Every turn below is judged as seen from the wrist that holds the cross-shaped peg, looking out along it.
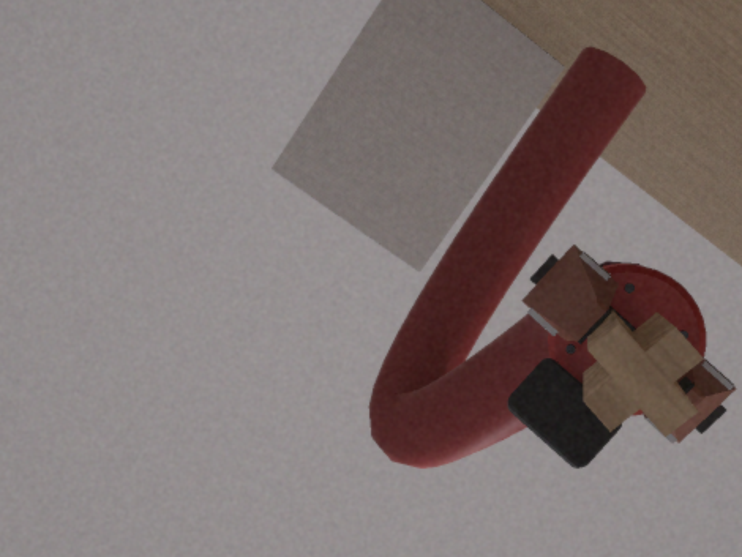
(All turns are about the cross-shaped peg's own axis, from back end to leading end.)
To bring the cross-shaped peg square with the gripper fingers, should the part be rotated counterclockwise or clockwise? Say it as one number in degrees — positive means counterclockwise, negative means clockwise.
-6
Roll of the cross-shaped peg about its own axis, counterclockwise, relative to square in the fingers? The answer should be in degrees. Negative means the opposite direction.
6
